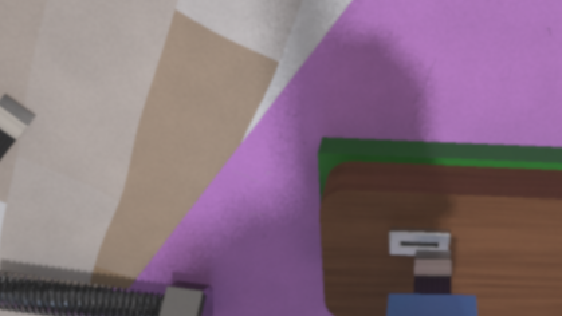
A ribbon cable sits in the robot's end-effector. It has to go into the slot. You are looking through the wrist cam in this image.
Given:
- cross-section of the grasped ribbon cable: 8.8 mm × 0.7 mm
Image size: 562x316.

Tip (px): x=433, y=251
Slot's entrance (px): x=419, y=245
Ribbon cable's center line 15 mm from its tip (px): x=432, y=289
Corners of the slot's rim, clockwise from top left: x=400, y=241, x=438, y=243, x=438, y=248, x=400, y=246
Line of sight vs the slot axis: 36°
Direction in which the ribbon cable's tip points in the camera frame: [0.02, -0.58, 0.82]
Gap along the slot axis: 3 mm
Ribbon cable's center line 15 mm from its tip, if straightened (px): x=432, y=289
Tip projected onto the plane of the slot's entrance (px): x=433, y=245
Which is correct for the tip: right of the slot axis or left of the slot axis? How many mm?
Right, 4 mm
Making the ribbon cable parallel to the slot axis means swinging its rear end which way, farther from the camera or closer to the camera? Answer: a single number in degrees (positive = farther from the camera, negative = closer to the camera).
0
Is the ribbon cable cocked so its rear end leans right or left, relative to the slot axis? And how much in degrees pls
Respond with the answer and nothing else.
0°
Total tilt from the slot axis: 0°
